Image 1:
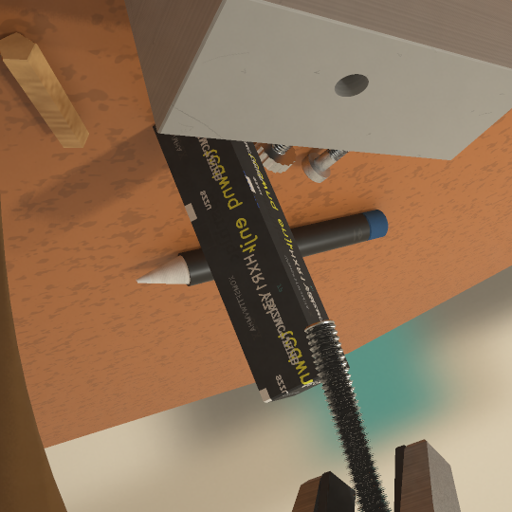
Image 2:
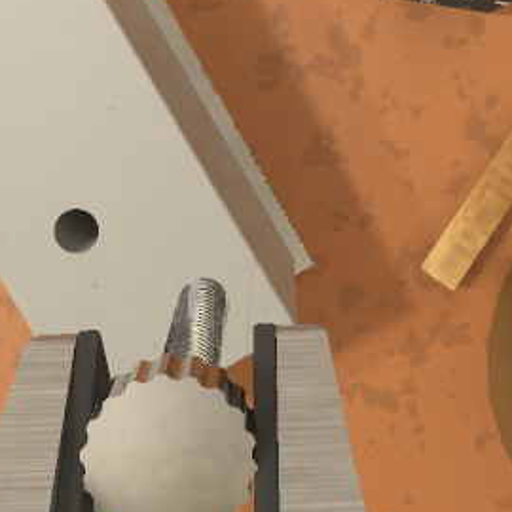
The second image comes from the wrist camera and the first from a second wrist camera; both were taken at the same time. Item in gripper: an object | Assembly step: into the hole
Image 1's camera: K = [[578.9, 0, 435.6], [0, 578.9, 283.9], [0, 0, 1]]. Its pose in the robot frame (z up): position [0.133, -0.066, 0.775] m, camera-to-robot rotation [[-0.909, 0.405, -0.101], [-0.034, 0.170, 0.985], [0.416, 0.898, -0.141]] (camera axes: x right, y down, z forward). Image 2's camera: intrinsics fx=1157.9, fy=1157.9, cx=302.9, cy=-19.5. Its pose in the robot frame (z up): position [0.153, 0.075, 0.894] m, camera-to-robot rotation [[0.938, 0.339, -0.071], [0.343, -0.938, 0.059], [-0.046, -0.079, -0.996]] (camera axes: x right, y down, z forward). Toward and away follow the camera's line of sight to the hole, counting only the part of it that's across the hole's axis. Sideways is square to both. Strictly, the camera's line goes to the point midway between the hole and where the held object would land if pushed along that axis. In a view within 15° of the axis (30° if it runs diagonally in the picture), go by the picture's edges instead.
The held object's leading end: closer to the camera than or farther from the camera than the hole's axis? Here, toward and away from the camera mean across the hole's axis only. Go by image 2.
Closer
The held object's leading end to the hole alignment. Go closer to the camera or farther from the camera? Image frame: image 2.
Farther
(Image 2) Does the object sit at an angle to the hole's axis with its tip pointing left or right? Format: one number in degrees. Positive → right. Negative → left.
0
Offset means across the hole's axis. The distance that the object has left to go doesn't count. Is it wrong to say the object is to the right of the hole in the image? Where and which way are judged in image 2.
No
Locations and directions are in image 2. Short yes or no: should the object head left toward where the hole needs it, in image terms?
Yes
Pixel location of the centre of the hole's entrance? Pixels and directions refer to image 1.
(351, 85)
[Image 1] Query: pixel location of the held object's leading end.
(319, 324)
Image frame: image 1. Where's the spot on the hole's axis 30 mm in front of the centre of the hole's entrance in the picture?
(400, 224)
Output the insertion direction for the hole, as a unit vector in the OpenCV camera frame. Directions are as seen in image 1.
[-0.33, -0.92, 0.23]
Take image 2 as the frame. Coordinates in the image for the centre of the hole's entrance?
(76, 231)
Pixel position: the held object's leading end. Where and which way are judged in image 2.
(203, 301)
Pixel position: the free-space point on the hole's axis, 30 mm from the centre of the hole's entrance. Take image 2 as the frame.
(34, 290)
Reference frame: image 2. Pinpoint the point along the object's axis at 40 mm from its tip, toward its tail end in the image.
(170, 451)
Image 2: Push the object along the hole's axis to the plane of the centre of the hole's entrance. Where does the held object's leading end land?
(221, 218)
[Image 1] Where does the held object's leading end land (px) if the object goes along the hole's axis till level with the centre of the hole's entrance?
(263, 139)
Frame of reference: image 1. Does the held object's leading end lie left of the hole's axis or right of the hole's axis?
Left
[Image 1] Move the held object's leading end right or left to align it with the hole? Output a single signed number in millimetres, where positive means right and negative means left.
+19.8
